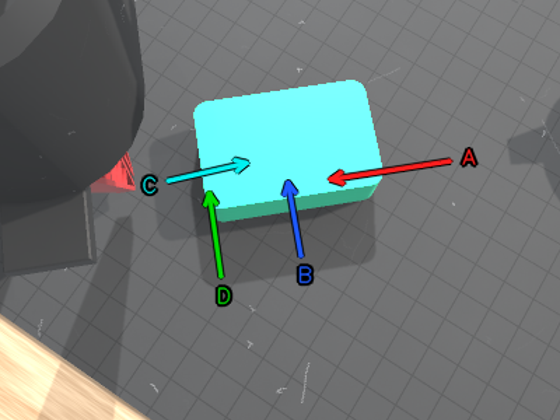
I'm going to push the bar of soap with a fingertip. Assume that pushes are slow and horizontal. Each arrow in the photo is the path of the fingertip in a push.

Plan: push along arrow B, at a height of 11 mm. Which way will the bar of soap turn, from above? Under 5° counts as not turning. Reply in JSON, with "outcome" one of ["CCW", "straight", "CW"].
{"outcome": "straight"}

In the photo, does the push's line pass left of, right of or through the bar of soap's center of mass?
Through it

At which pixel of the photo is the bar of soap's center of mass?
(286, 152)

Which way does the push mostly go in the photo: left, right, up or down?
up

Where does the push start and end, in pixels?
From (301, 255) to (288, 182)
